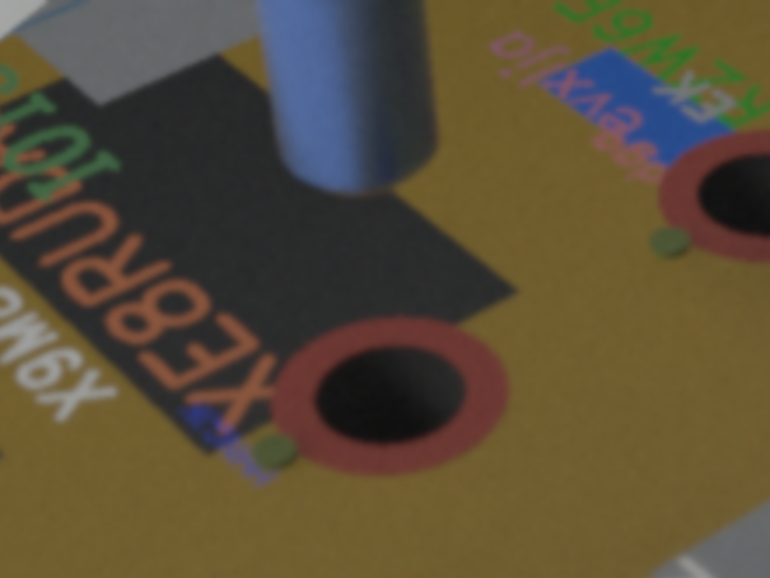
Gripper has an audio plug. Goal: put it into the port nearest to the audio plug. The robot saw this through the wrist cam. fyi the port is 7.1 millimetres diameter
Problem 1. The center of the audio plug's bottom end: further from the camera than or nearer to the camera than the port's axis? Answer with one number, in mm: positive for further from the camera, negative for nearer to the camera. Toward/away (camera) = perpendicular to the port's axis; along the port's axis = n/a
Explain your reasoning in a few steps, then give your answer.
Tip at [362, 162], port at [390, 394]
Gap along the axis ≈ 14.2 mm
Pushed straight in, it lands at [403, 431]
Its miss has a component of 37.8 px nearer to the camera
Scale that way ≈ 14.47 px/mm
Offset = 37.8 / 14.47 = 2.6 mm
So: -2.6
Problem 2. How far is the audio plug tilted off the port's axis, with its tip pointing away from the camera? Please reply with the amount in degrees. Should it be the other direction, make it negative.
1
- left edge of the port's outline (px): [314, 404]
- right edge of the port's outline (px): [466, 384]
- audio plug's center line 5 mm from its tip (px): [347, 50]
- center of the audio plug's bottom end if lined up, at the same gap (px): [348, 125]
